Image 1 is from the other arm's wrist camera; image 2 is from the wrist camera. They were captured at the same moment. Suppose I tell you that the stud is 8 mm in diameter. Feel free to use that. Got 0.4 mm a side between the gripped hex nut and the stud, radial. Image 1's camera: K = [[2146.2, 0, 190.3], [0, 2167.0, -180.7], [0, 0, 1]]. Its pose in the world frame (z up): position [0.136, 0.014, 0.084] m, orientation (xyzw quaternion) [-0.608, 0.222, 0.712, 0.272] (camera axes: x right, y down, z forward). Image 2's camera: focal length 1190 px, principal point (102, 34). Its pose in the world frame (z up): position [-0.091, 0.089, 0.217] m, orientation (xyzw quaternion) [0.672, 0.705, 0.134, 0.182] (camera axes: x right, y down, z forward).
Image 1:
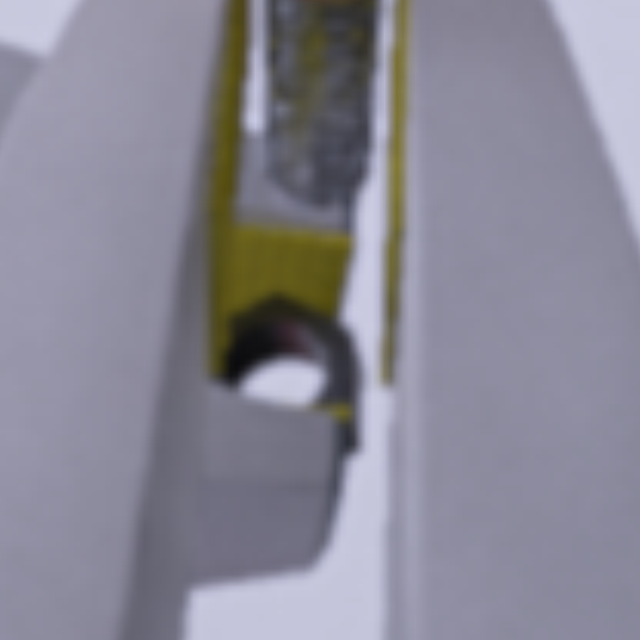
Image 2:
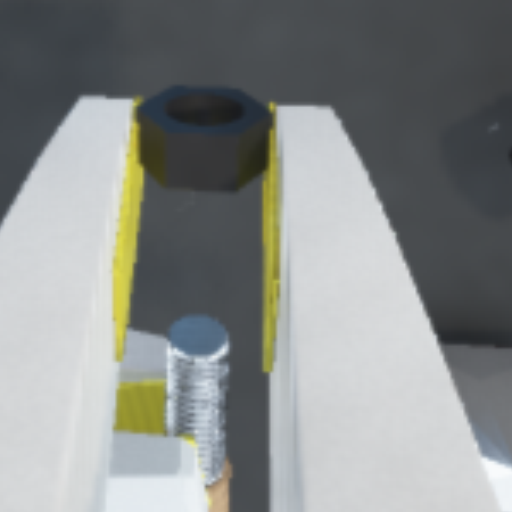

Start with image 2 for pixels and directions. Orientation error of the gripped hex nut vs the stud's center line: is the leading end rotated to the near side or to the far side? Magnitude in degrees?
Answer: 11° to the near side
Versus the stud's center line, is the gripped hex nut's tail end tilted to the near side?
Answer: no
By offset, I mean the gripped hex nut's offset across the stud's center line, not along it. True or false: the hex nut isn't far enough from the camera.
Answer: True
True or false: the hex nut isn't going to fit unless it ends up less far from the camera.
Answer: False
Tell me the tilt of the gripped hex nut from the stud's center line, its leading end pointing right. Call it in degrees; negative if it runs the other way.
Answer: 0
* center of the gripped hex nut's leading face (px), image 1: (270, 369)
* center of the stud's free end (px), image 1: (317, 165)
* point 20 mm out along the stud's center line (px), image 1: (311, 316)
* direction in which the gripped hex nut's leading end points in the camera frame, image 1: [-0.21, -0.68, -0.70]
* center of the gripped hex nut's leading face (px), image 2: (202, 166)
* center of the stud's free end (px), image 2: (198, 335)
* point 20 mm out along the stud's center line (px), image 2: (201, 209)
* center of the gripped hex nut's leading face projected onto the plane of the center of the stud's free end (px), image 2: (197, 354)
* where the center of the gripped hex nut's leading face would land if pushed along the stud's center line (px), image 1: (272, 162)
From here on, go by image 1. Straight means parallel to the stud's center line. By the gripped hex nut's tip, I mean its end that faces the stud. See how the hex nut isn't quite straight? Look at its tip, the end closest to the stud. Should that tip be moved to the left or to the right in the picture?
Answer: Right
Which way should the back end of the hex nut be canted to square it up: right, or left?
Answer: It should be canted left.
